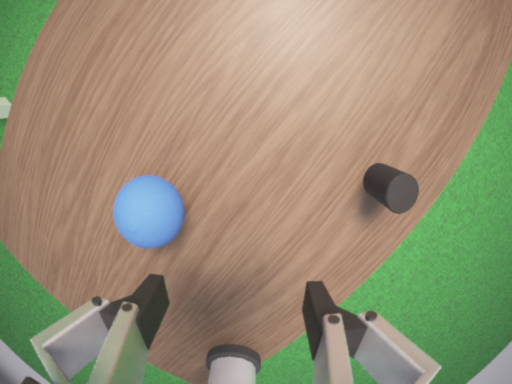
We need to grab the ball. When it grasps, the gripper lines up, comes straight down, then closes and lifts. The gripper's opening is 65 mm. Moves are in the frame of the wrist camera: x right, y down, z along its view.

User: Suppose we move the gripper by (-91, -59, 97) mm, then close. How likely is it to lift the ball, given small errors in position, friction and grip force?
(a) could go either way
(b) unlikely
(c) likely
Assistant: b

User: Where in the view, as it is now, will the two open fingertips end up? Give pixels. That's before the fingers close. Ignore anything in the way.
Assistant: (114, 179) and (176, 179)
